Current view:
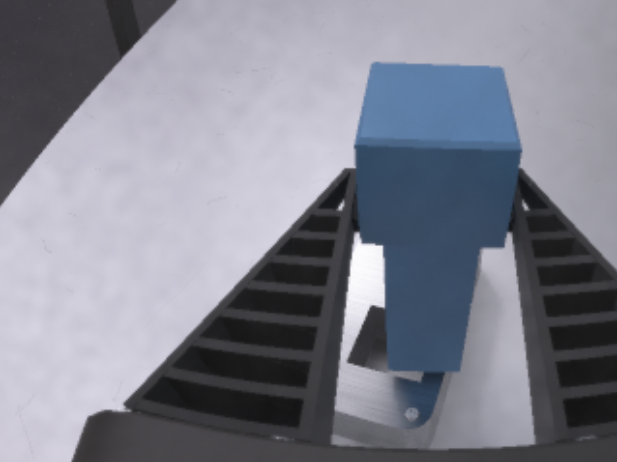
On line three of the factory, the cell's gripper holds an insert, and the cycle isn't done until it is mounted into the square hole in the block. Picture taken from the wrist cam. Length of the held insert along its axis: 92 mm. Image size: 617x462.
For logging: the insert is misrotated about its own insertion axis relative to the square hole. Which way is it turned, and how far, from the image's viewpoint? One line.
counterclockwise 15 degrees
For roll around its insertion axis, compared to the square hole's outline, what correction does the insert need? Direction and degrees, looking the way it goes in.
Clockwise 15°
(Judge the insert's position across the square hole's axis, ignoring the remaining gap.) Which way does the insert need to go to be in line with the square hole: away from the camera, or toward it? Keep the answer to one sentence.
It needs to go away from the camera.
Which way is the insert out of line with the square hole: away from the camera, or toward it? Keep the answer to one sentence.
It is out of line toward the camera.
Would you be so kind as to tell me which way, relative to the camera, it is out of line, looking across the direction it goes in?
Toward the camera
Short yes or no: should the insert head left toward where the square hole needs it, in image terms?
Yes
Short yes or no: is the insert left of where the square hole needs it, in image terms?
No
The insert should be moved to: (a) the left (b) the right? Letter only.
a
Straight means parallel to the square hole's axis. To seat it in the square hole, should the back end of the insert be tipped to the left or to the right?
left
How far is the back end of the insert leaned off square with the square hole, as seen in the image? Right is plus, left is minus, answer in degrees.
2°
